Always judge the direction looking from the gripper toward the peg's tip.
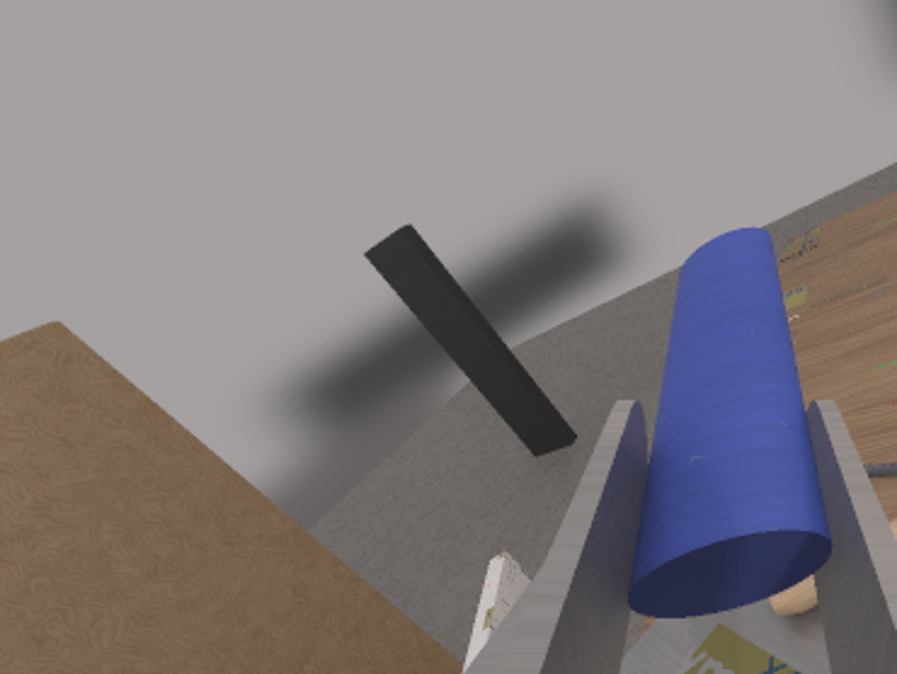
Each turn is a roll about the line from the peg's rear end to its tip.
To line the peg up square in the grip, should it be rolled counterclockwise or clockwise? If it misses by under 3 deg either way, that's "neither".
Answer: Clockwise
